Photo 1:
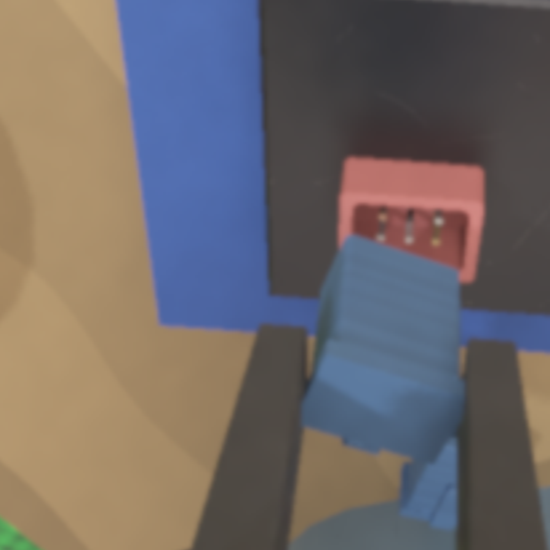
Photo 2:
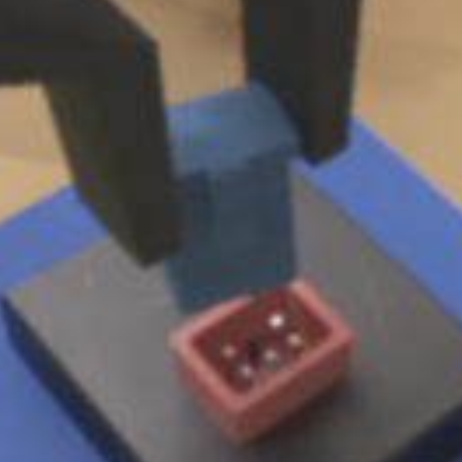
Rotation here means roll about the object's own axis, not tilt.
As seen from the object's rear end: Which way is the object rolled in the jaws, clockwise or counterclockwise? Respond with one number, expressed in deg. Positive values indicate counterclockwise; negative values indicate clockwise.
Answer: -18
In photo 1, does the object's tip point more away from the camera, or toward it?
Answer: Away
